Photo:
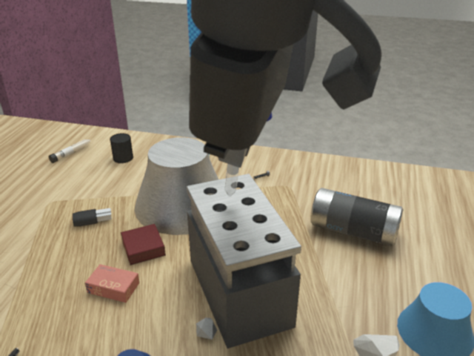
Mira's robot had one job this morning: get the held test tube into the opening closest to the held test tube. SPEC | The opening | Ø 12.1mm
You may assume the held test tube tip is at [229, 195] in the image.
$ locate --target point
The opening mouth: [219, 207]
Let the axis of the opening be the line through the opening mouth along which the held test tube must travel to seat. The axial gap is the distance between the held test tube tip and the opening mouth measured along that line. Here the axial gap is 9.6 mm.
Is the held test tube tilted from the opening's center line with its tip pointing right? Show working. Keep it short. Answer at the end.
Tip at [229, 195]
30 mm back along its center line: [232, 170]
If it were straight, that would be at [229, 163]
The difference has a component of 3.2 px right
At about 1.31 px/mm, that's 3.2 / 1.31 = 2.4 mm
Its tail end leans asin(2.4 / 30) = 5° that way, so its tip points left
So: No

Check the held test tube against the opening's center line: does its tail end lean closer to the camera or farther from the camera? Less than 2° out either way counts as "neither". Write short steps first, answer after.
If it were straight, the held test tube would be seen about 55° from end-on
It's seen about 40° from end-on
Its tail end leans 55 - 40 = 15° closer to the camera, so its tip points farther from the camera
So: Closer
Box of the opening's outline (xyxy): [212, 203, 227, 212]
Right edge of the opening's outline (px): [227, 207]
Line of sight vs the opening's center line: 53°
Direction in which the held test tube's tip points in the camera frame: [-0.09, 0.66, 0.74]
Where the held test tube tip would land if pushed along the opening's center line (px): [229, 205]
